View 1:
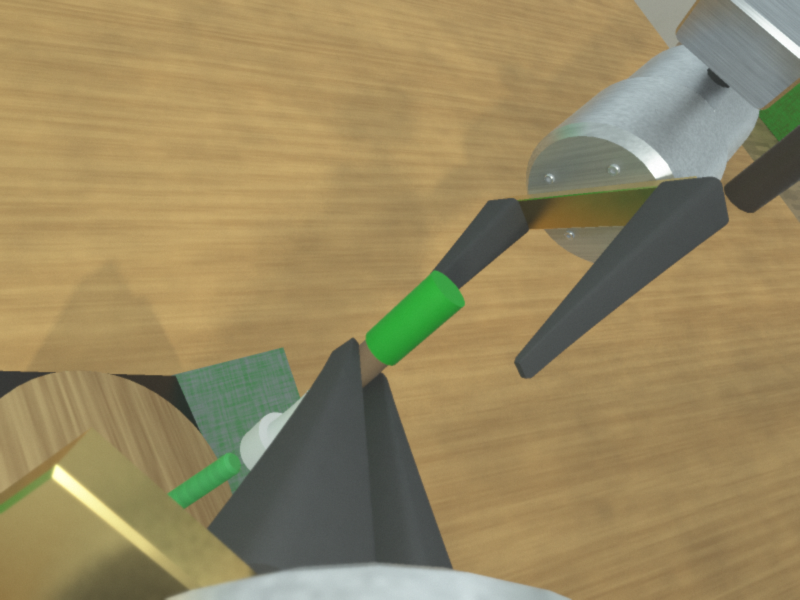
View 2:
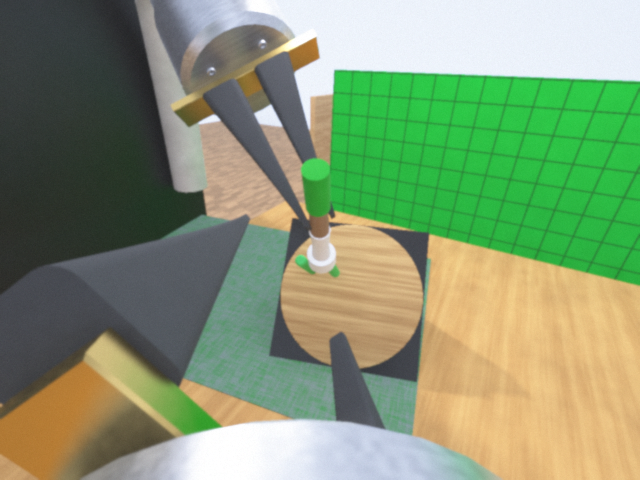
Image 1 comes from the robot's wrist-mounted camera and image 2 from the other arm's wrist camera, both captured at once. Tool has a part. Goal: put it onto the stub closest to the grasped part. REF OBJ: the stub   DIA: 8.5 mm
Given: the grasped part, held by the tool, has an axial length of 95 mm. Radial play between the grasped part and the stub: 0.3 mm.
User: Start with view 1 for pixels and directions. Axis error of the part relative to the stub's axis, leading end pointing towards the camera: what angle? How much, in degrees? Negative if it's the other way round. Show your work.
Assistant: If it were straight, the part would be seen about 60° from end-on
It's seen about 43° from end-on
Its rear end leans 60 - 43 = 17° towards the camera, so its leading end points away from the camera
Final answer: -17
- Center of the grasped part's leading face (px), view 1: [263, 453]
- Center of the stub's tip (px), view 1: [234, 461]
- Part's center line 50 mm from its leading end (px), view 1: [349, 377]
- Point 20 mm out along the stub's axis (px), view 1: [277, 432]
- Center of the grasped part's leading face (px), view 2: [321, 261]
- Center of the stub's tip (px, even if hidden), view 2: [328, 263]
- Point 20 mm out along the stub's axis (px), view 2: [325, 259]
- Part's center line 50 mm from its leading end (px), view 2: [319, 222]
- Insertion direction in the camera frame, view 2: [0.13, 0.21, 0.97]
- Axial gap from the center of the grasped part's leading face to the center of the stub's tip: 11.6 mm
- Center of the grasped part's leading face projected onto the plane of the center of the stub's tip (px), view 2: [323, 263]
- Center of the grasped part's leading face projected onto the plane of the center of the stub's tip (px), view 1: [238, 470]
